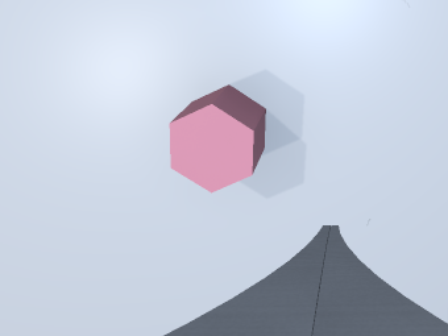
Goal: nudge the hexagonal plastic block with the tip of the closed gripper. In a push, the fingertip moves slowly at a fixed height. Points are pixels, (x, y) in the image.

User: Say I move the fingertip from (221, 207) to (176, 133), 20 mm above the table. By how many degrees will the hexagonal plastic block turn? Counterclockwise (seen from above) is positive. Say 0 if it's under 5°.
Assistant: -63

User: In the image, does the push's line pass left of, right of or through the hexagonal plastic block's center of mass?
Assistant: Left of it

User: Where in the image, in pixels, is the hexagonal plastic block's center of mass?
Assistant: (220, 136)

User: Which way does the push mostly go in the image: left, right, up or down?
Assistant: up
